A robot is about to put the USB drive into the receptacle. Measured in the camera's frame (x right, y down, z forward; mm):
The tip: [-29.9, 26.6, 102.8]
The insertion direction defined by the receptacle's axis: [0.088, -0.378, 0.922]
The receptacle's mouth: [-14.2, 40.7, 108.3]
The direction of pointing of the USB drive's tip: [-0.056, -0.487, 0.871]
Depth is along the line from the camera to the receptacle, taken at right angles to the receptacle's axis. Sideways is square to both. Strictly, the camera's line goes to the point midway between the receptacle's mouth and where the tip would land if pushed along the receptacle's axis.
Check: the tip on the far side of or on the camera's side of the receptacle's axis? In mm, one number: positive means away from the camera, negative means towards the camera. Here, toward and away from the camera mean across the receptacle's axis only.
-8.0

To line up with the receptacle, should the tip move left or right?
Right

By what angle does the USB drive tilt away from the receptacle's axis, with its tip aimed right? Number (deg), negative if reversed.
-10
